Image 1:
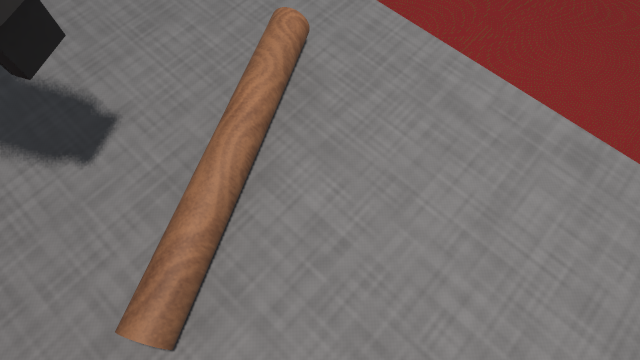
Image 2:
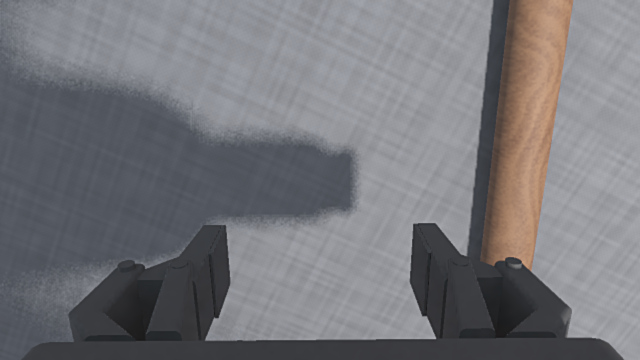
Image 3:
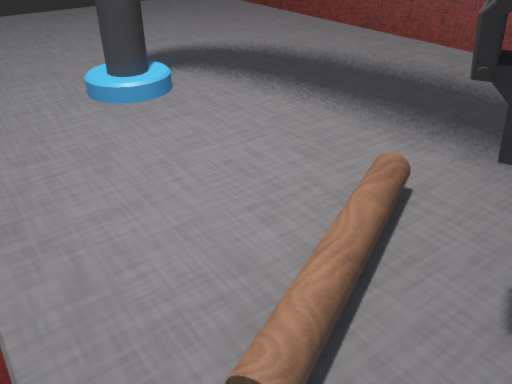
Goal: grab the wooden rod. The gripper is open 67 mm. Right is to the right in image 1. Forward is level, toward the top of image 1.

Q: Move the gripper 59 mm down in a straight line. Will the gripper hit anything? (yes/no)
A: no
